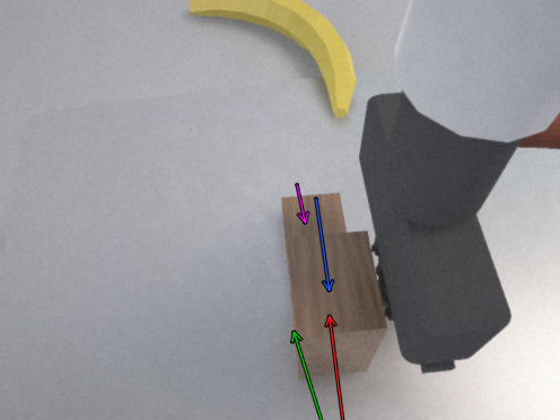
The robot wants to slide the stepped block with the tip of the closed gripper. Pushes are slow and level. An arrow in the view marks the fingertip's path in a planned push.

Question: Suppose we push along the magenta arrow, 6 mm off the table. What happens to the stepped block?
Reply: It slides along with almost no turn.
